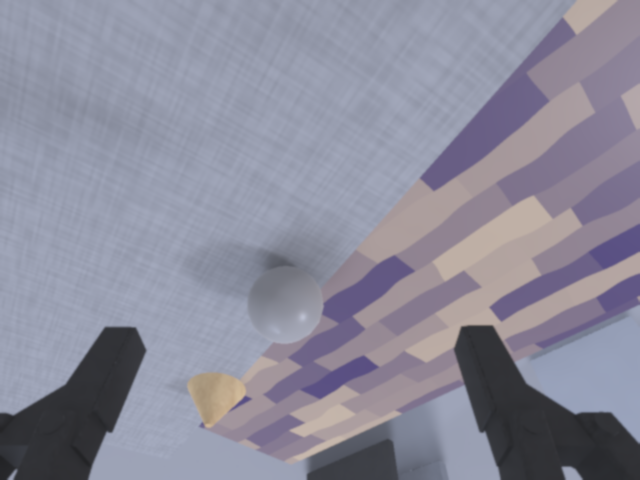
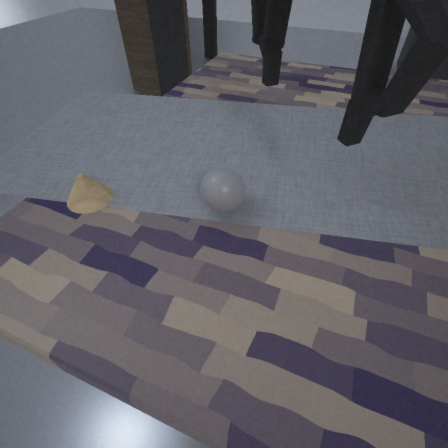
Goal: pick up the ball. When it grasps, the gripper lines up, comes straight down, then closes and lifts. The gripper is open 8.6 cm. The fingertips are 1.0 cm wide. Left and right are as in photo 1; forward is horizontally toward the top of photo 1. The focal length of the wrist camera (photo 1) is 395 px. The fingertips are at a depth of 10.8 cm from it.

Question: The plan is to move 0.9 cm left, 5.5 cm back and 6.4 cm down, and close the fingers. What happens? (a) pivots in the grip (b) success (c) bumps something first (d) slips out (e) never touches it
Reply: b

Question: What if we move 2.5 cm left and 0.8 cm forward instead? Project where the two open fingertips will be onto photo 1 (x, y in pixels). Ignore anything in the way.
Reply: (37, 317) and (367, 316)

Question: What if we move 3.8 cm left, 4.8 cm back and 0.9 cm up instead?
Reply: (58, 449) and (316, 449)

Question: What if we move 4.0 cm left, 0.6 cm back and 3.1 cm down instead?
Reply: (64, 277) and (313, 276)

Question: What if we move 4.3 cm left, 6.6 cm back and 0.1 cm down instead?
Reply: (78, 446) and (305, 446)

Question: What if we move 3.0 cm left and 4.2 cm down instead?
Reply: (101, 241) and (341, 240)
